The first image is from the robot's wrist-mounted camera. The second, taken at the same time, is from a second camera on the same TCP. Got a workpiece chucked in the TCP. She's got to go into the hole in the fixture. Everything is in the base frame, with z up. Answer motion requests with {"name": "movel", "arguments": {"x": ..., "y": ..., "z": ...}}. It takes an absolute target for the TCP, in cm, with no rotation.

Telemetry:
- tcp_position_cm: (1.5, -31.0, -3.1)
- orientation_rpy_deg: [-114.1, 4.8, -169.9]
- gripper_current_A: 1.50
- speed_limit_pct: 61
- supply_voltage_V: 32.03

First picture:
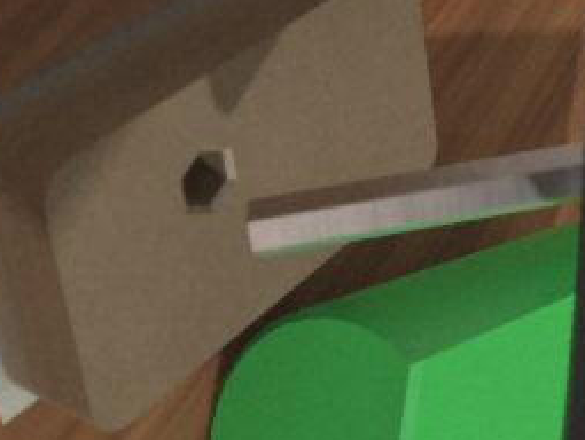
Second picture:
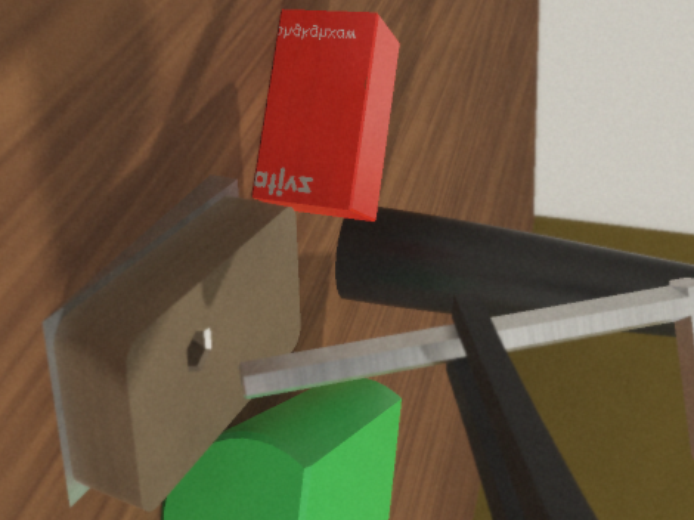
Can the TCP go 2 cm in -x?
{"name": "movel", "arguments": {"x": -0.5, "y": -31.0, "z": -3.1}}
